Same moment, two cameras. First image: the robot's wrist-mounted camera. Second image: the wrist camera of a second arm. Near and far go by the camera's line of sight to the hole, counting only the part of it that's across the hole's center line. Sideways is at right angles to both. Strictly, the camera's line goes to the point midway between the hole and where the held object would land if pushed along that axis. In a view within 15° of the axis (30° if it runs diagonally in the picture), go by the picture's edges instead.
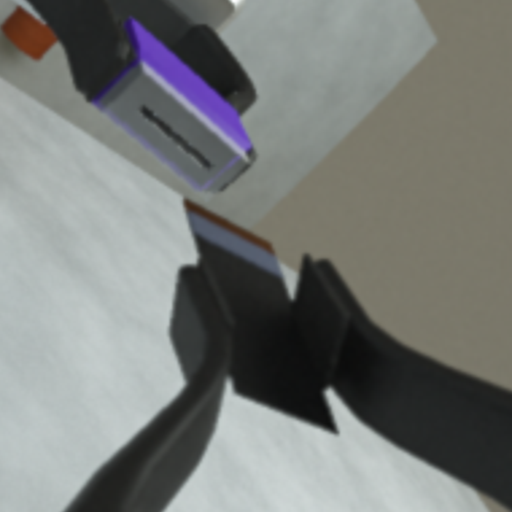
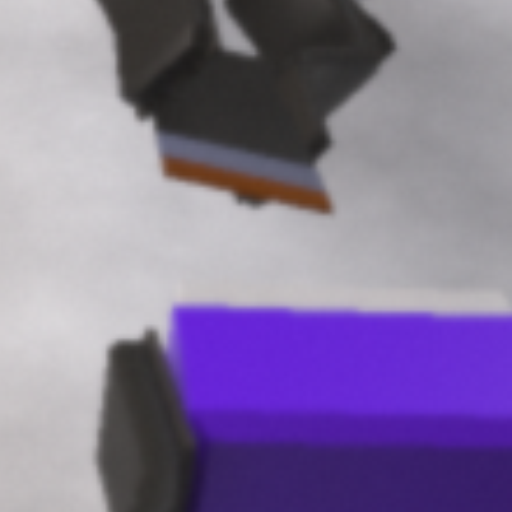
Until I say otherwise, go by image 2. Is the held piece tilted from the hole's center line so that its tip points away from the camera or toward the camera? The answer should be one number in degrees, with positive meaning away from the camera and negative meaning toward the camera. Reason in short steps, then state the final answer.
Tip at (250, 193)
30 mm back along its center line: (215, 86)
If it were straight, that would be at (215, 86)
The difference has a component of 0.0 px away from the camera
At about 7.29 px/mm, that's 0.0 / 7.29 = 0.0 mm
Its tail end leans asin(0.0 / 30) = 0° that way
So: 0
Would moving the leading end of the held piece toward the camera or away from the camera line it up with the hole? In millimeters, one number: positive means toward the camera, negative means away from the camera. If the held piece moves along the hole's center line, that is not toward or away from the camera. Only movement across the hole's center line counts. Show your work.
Image 2: tip at (250, 193), hole at (334, 343)
Image 1: tip at (227, 222), hole at (177, 139)
Let g be the gap along the axis, d the offset away from image 2's camera, and s the offset to the right in image 2
s ≈ -3.4 mm
In image 2 it looks 18.2 mm out along the axis: 0.57 g - 0.82 d - 0.02 s = 18.2
In image 1 it looks 4.2 mm across the axis (right is positive): -1.0 d - 0.07 s = 4.2
Solving: g = 26.1 mm, d = -4.0 mm
So: -4.0
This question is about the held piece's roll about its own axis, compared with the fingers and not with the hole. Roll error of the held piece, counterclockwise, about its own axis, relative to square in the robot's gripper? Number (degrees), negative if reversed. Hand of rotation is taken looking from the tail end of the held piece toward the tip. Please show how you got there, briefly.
Across its tip, its midline runs from (164, 174) to (332, 212)
Square in the fingers, that would run from (187, 138) to (309, 246)
So it's rolled about 28° clockwise
So: -28
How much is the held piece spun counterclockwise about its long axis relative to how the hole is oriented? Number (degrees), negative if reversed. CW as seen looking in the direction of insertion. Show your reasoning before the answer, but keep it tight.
Across its tip, its midline runs from (164, 174) to (332, 212)
Matched to the hole, that would run from (161, 189) to (336, 197)
So it's rolled about 11° counterclockwise
So: 11
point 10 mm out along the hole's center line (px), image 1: (185, 166)
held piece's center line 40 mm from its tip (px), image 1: (282, 391)
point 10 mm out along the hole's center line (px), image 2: (316, 289)
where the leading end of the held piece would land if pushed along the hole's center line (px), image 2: (289, 321)
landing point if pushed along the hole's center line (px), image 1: (201, 146)
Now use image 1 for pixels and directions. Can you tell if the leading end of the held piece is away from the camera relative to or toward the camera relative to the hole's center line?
away
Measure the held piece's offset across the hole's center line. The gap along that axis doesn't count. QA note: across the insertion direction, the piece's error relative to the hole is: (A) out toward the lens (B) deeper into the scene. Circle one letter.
B
